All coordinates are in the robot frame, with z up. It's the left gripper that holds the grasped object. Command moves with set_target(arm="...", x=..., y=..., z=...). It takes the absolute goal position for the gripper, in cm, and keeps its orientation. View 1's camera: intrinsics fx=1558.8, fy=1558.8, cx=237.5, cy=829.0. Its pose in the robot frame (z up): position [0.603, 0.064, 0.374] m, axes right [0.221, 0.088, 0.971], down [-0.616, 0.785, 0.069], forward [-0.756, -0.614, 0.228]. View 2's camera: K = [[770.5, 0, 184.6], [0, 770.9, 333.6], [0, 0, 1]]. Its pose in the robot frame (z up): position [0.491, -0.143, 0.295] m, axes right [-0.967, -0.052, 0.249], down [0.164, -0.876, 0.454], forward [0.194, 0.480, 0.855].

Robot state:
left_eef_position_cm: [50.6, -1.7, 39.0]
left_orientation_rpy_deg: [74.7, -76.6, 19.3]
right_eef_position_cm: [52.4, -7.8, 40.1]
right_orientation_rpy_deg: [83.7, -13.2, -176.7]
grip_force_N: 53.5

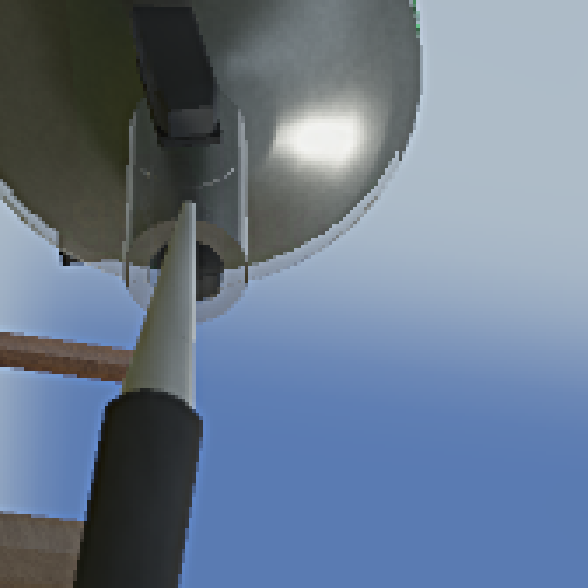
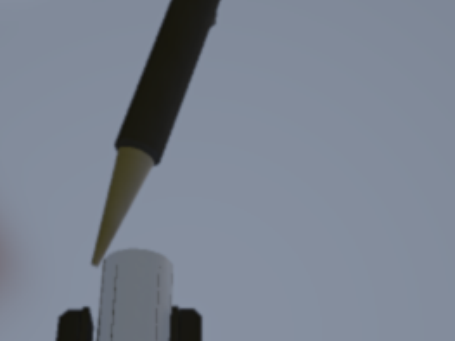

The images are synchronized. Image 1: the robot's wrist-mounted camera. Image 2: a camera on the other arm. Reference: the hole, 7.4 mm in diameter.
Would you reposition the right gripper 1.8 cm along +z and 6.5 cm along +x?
set_target(arm="right", x=58.9, y=-7.8, z=41.9)
